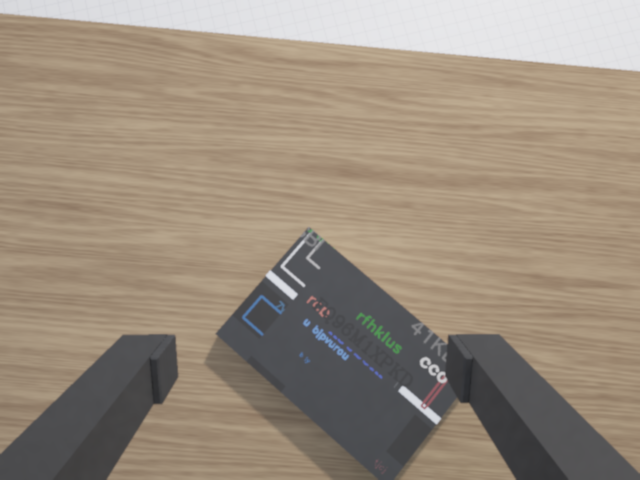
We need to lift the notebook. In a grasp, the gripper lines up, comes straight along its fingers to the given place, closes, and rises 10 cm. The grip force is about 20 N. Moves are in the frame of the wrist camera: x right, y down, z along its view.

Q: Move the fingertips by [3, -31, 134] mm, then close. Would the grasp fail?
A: Yes.
